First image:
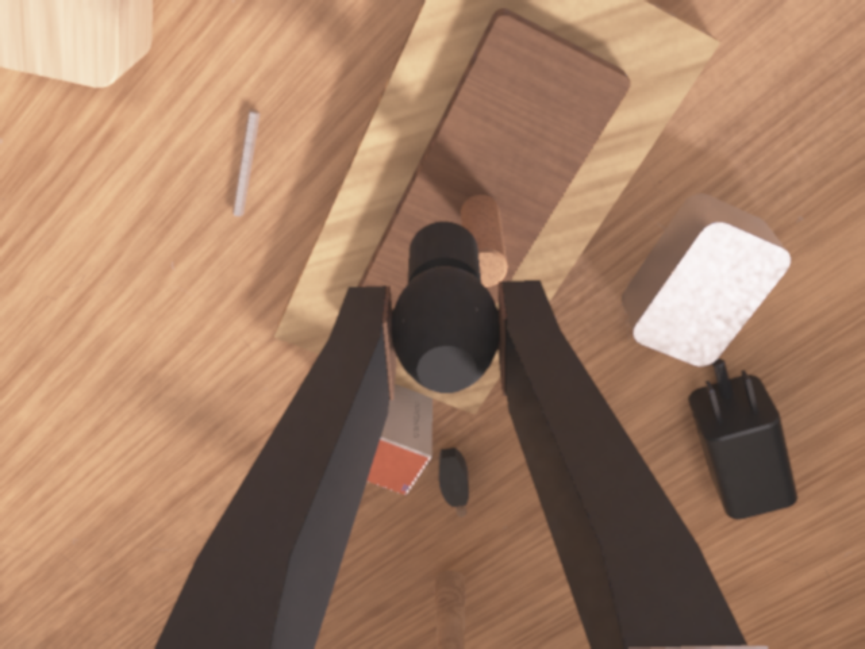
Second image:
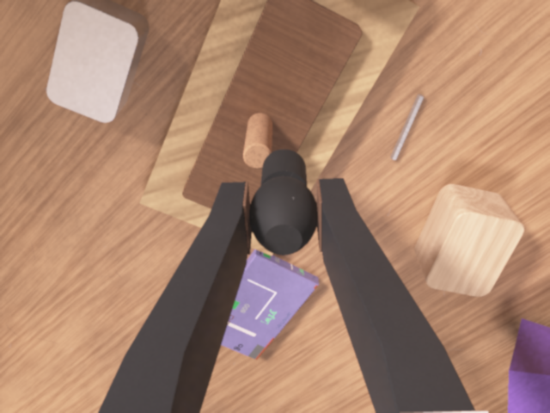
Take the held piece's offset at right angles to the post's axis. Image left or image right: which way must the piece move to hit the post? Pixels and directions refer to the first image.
Image right
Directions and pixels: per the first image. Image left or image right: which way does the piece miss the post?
Image left
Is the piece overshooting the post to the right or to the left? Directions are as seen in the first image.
left
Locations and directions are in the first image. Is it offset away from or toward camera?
Toward
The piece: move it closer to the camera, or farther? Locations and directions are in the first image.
Farther
